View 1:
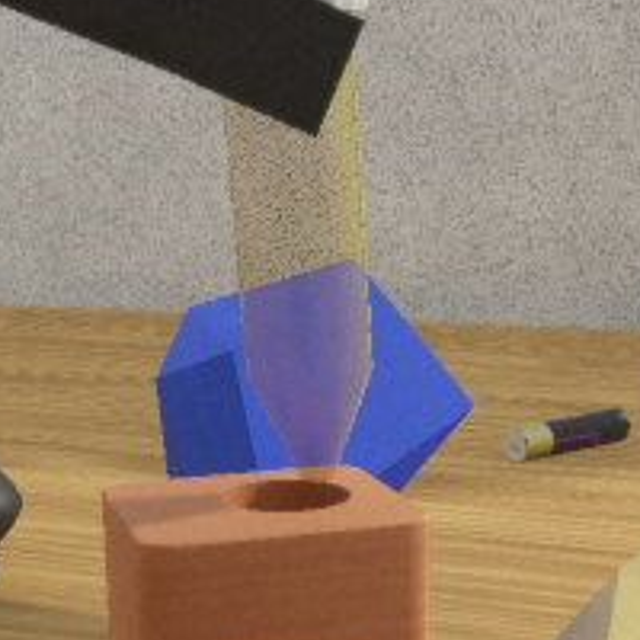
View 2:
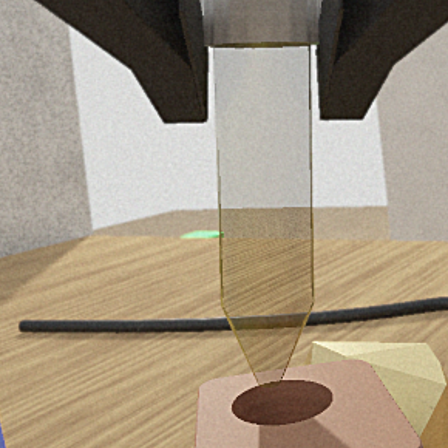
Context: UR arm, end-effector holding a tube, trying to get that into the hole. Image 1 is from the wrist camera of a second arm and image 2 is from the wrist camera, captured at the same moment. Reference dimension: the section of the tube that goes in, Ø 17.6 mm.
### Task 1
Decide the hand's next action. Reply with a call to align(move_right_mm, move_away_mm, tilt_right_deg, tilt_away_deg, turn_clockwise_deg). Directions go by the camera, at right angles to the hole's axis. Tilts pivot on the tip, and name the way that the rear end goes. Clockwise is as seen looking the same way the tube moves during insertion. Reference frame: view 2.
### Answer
align(2.0, -5.2, -5, 5, 0)
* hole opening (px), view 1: [286, 495]
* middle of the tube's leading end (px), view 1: [317, 478]
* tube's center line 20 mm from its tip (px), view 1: [307, 343]
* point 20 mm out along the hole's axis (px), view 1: [283, 355]
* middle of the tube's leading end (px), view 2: [269, 382]
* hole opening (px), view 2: [282, 400]
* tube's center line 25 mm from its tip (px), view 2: [266, 254]
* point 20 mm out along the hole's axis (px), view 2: [270, 293]
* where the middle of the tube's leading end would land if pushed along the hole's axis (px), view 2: [270, 390]
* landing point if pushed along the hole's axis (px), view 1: [318, 489]
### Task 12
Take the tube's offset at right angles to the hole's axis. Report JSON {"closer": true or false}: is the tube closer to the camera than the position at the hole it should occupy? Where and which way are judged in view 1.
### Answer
{"closer": false}
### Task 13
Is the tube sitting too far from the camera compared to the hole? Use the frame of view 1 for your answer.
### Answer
Yes
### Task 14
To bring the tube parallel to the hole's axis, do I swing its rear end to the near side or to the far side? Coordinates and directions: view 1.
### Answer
far side
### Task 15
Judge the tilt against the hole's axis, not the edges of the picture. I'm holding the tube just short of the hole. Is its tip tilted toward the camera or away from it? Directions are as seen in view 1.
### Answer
Away from the camera.
